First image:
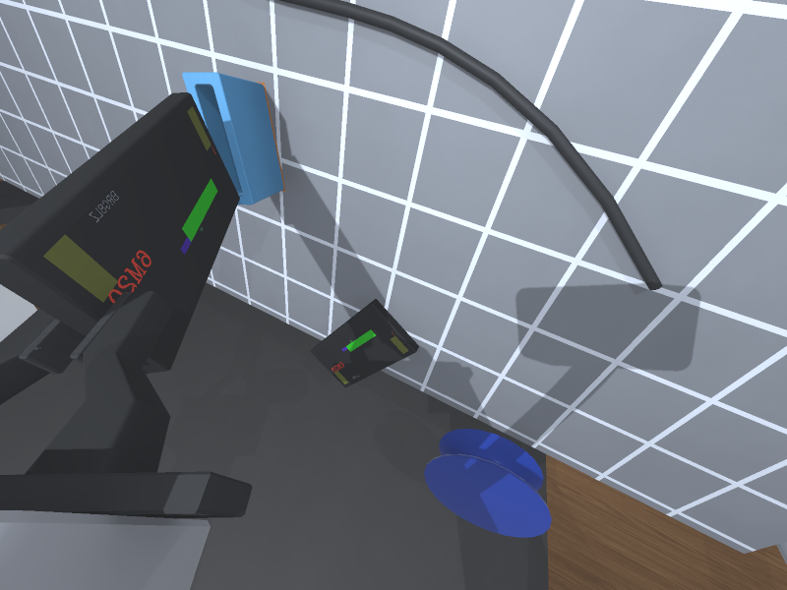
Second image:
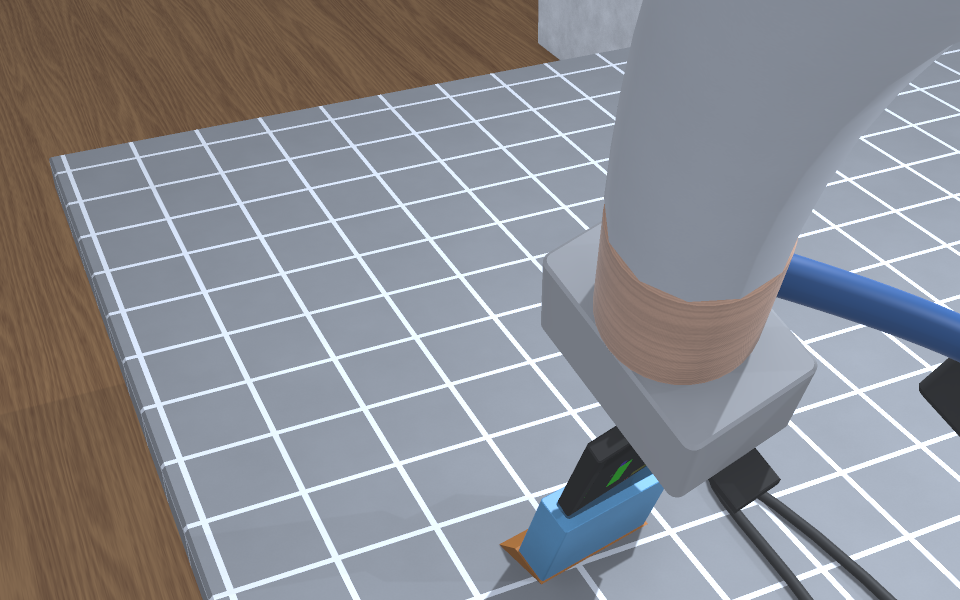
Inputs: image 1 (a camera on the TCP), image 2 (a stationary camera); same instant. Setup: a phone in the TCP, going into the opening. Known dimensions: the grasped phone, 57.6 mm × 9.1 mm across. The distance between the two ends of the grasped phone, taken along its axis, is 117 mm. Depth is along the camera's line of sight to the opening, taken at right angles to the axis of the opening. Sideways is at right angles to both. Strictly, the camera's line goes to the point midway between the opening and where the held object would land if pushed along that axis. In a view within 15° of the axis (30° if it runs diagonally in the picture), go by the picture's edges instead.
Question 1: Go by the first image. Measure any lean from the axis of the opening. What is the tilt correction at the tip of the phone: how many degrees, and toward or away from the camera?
10° toward the camera

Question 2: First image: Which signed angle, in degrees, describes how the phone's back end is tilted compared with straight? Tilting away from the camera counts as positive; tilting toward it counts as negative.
-10°

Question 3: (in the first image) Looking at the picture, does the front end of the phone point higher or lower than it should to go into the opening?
higher

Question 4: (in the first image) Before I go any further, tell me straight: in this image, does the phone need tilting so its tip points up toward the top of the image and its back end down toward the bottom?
No

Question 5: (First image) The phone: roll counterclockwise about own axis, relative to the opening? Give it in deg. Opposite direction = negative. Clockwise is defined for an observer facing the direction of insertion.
0

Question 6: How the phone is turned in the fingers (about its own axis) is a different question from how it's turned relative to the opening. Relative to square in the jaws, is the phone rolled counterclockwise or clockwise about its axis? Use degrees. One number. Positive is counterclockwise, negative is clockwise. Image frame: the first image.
-1
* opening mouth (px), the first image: (220, 145)
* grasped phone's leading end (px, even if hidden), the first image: (210, 153)
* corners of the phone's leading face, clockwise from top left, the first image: (172, 94), (190, 93), (239, 198), (226, 198)
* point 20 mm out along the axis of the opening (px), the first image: (197, 148)
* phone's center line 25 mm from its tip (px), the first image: (196, 175)
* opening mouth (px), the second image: (608, 486)
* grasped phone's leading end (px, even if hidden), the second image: (612, 476)
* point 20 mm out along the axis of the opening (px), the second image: (620, 463)
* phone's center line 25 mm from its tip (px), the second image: (619, 465)
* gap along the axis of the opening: 13 mm
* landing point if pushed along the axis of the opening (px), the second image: (605, 490)
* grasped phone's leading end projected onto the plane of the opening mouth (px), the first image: (224, 151)
